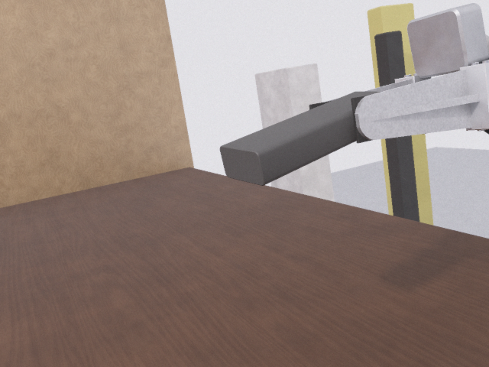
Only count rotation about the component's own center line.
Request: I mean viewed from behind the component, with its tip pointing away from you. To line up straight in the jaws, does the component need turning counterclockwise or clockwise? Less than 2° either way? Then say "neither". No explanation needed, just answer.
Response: Clockwise
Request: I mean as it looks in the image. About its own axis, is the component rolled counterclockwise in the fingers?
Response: No
